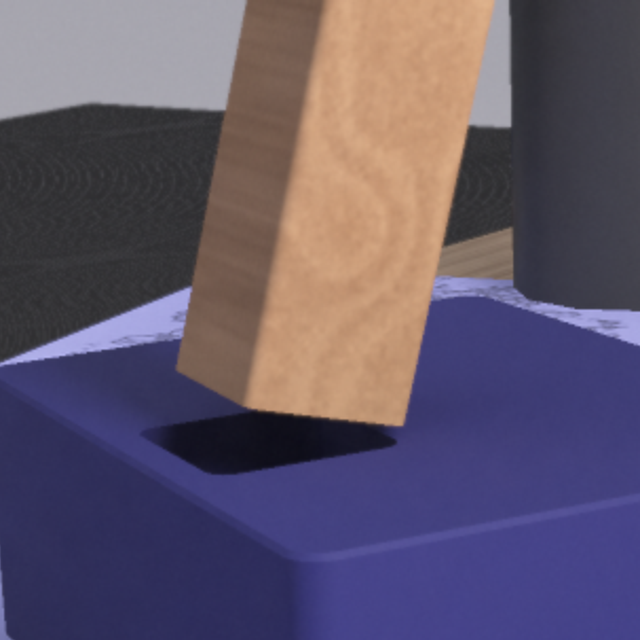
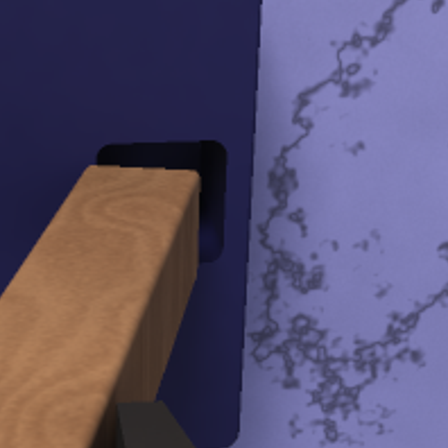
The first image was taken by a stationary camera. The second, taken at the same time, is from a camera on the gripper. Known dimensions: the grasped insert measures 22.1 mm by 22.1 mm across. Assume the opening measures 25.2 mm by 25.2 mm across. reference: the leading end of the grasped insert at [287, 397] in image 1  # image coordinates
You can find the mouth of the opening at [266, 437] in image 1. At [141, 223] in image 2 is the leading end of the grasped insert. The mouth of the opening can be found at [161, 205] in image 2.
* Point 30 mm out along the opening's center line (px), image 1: [255, 191]
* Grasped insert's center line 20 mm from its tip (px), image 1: [320, 235]
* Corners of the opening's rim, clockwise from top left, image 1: [131, 431], [312, 401], [407, 444], [215, 478]
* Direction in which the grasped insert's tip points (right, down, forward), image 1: [-0.19, 0.96, 0.23]
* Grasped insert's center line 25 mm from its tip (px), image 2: [117, 273]
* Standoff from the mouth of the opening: 4 mm
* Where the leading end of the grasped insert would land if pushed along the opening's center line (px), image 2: [139, 215]
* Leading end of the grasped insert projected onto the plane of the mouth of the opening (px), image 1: [289, 428]
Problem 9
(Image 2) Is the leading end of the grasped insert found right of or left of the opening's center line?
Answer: Left
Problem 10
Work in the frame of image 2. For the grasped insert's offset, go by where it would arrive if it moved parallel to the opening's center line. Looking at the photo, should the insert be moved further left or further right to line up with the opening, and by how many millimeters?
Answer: Further right, 5 mm
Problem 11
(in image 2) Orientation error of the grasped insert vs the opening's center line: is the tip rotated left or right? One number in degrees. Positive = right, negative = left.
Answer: +14
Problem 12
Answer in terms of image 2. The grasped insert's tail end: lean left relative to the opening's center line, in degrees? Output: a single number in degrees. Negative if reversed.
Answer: +14
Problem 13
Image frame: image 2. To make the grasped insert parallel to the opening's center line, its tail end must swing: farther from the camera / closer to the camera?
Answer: Farther
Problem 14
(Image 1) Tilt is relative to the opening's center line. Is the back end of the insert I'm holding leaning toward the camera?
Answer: No.
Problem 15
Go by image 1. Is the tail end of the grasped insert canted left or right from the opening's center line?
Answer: Right
